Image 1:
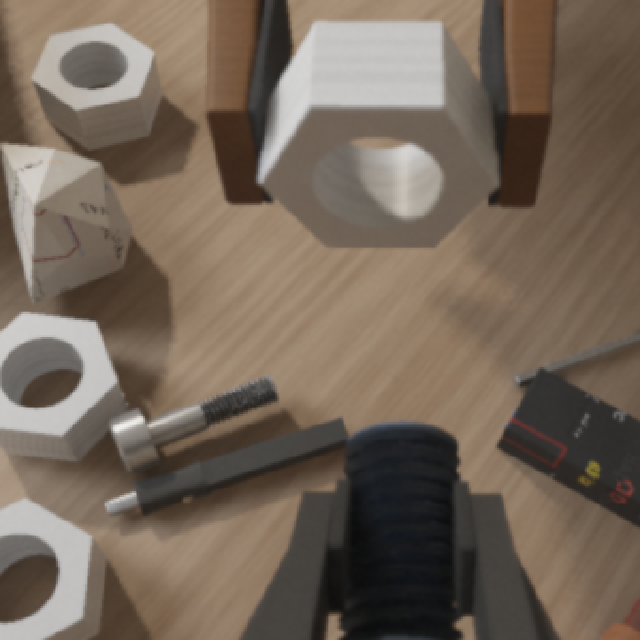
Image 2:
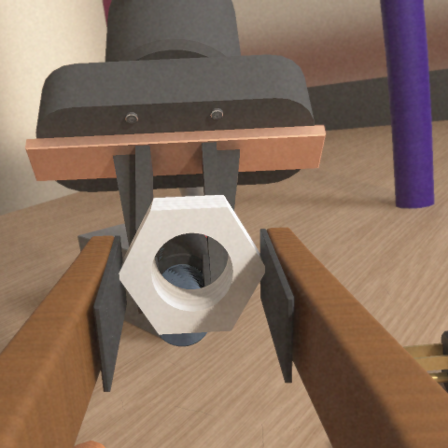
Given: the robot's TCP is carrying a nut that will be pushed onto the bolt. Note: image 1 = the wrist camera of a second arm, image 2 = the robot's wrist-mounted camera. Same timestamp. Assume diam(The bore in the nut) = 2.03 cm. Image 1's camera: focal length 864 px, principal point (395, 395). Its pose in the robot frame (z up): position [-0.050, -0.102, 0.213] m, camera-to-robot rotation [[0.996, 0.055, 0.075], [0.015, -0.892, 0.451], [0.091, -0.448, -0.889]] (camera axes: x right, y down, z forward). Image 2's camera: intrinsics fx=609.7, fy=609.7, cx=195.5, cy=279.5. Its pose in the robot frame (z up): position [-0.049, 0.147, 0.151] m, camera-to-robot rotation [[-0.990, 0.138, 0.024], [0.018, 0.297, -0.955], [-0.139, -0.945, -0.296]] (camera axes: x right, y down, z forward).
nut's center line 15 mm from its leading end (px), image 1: (380, 113)
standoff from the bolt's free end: 29.4 mm
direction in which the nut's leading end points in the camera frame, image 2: [-0.02, -0.31, 0.95]
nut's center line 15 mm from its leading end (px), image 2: (192, 270)
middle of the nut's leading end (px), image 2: (191, 254)
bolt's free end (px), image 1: (402, 444)
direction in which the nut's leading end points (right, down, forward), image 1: [-0.01, 0.89, -0.46]
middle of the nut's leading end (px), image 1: (378, 185)
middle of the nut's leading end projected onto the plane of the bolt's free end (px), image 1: (373, 351)
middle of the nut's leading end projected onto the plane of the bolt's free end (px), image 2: (190, 229)
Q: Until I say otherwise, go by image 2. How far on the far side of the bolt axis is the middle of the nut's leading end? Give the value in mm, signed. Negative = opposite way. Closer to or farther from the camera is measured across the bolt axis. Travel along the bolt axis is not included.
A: -31.3
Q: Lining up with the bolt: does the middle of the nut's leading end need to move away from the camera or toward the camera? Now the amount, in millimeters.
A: away, 31.3 mm
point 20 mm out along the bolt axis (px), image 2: (182, 345)
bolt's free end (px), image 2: (182, 321)
